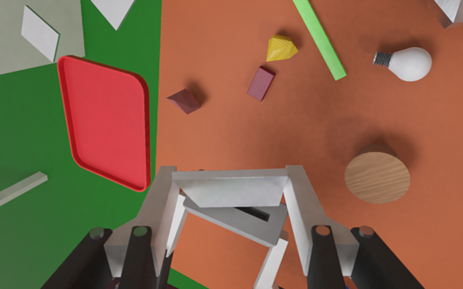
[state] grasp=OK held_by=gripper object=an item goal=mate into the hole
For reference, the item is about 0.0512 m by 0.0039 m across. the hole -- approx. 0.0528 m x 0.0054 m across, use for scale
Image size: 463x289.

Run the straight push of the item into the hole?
No. Swing the item's back end 5 degrees right and 3 degrees down in the image, pivoting on its leading end. Roll it 23 degrees clockwise, as seen from its back end. Move the item 4.4 mm left and 1.6 mm up in the image. Then slide it straight in.
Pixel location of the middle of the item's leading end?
(238, 203)
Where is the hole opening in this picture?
(232, 202)
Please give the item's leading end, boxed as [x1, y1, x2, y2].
[199, 200, 278, 207]
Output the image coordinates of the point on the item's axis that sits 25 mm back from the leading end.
(236, 195)
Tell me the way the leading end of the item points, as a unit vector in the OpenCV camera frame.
[0.09, 0.37, 0.92]
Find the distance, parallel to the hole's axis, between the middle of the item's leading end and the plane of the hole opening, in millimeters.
Can't tell exactly when looking along the axis: about 0 to 14 mm. A look from the side would settle it.
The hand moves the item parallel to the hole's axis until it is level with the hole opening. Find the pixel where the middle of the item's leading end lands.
(238, 204)
